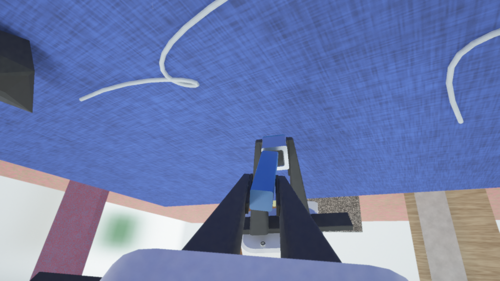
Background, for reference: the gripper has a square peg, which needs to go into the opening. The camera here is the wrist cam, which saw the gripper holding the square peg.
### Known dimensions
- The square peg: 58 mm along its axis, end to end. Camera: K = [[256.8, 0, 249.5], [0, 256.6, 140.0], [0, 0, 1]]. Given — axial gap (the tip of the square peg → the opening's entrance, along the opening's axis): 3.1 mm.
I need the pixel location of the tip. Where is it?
(269, 158)

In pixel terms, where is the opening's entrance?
(275, 158)

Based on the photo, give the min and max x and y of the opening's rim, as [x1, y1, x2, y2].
[266, 150, 284, 167]

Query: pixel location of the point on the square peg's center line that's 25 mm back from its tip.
(266, 173)

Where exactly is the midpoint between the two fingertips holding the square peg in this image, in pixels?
(264, 178)

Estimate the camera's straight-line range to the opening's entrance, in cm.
19.2 cm

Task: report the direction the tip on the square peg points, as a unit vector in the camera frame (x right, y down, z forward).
[0.15, -0.31, 0.94]

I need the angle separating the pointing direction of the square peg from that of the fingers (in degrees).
4

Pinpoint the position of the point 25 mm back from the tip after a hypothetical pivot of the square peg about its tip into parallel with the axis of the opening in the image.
(269, 173)

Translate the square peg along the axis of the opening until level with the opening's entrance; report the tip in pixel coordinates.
(269, 157)

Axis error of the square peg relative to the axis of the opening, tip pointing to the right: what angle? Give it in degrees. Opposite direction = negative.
+4

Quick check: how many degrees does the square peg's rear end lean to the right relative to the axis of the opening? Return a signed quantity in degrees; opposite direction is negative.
-4

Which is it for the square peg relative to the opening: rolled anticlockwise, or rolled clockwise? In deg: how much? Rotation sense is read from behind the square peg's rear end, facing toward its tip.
9 degrees clockwise

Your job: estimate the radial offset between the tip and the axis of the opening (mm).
4
